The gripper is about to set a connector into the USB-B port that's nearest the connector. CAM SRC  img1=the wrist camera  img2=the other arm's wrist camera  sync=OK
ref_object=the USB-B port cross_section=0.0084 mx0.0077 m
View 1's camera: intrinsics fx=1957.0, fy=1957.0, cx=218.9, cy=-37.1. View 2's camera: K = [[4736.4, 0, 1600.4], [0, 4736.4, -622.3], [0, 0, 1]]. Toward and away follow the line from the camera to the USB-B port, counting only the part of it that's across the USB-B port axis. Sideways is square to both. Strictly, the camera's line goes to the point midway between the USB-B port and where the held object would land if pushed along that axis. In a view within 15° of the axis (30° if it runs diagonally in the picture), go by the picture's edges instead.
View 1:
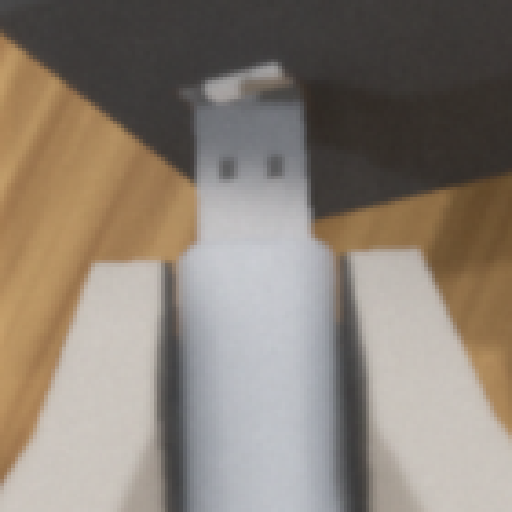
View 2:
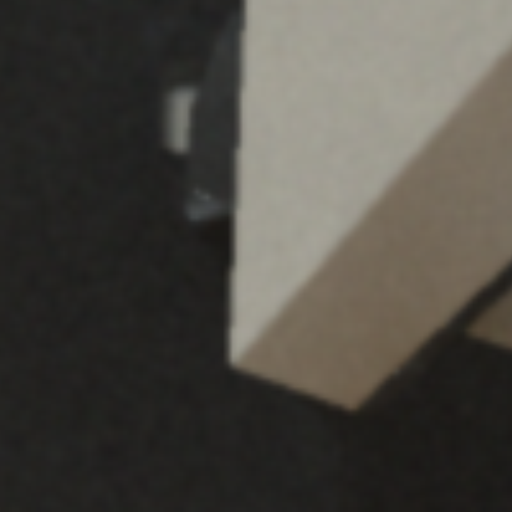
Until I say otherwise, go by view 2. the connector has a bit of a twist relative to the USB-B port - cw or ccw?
cw

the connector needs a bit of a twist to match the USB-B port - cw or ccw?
ccw
